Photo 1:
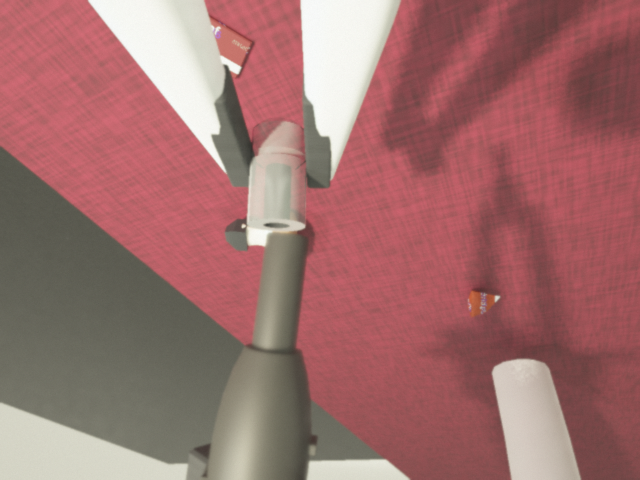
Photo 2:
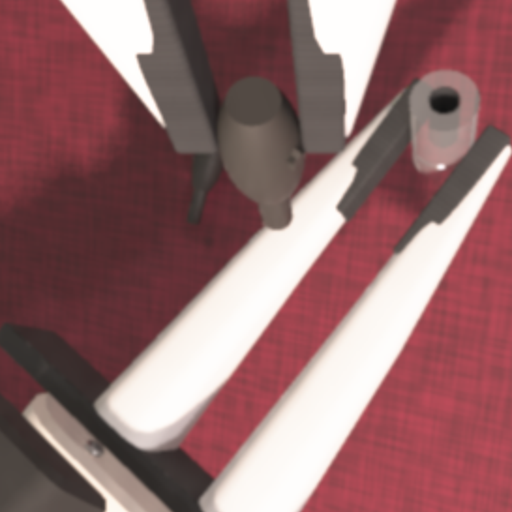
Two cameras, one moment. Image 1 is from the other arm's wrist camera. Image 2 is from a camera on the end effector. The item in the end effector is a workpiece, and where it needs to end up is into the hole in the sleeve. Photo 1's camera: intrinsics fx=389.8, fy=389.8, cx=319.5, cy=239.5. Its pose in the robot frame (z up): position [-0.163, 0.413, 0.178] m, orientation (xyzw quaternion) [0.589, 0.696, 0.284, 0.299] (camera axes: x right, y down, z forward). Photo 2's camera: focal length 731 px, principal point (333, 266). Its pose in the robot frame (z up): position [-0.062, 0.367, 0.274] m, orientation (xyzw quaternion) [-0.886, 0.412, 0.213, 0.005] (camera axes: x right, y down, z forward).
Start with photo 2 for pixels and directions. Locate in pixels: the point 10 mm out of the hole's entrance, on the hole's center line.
(445, 76)

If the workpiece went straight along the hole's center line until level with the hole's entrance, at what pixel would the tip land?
(288, 236)

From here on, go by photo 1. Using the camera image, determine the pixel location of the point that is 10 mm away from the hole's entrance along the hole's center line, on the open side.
(275, 261)

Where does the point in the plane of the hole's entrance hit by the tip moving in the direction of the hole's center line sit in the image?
(290, 160)

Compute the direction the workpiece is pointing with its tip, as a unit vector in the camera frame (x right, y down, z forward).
[0.11, -0.99, 0.11]

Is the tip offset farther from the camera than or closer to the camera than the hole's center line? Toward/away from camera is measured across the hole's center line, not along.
Closer

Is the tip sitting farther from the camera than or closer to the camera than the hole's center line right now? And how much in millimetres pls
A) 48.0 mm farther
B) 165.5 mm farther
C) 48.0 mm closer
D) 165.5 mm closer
C

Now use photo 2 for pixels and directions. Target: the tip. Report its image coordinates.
(277, 216)

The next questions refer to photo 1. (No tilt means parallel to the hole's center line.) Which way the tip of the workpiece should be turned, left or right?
It should be turned to the left.

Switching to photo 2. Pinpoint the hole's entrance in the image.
(444, 100)

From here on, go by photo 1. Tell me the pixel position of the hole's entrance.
(276, 225)

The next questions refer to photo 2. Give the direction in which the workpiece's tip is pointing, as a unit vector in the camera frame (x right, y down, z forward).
[0.00, 0.30, 0.95]

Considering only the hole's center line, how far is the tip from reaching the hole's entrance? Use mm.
12.1 mm

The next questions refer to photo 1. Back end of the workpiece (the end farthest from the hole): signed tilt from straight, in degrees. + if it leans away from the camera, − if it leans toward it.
5°

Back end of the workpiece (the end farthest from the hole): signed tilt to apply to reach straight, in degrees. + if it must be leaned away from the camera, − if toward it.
-5°

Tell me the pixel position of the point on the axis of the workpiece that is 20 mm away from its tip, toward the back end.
(271, 370)

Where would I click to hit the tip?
(288, 235)

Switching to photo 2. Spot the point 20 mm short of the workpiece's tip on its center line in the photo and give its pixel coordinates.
(269, 176)
